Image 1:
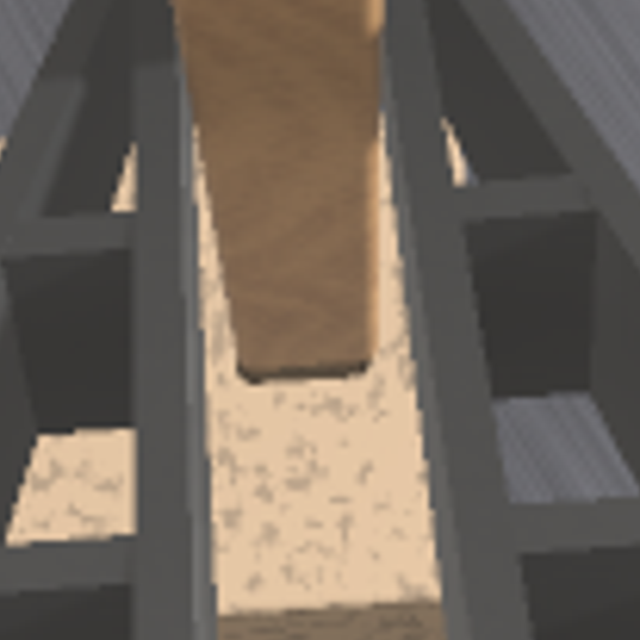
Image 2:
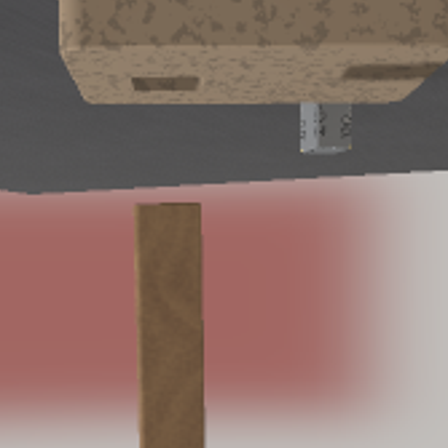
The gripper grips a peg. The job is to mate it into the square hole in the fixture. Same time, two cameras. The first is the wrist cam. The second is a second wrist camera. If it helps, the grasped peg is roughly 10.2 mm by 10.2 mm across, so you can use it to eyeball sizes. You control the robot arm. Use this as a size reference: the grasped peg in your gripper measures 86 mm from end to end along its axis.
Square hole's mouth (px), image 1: (299, 314)
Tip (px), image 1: (302, 298)
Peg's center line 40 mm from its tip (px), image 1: (284, 82)
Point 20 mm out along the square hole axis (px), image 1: (293, 230)
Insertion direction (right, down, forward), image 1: [0.07, 0.44, 0.90]
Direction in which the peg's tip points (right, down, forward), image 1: [0.07, 0.43, 0.90]
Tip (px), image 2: (167, 206)
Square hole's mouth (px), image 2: (168, 84)
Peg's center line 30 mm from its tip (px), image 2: (171, 399)
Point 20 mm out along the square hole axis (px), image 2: (170, 214)
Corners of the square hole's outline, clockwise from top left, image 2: (130, 77), (204, 76), (202, 90), (134, 91)
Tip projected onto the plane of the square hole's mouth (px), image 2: (165, 77)
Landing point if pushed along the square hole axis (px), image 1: (307, 373)
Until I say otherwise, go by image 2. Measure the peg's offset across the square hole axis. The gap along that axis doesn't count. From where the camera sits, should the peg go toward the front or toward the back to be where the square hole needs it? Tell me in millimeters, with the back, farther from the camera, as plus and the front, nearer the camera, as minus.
+4.9 mm
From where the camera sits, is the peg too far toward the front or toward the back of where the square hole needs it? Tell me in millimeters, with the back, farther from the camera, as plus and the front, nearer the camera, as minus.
-4.9 mm
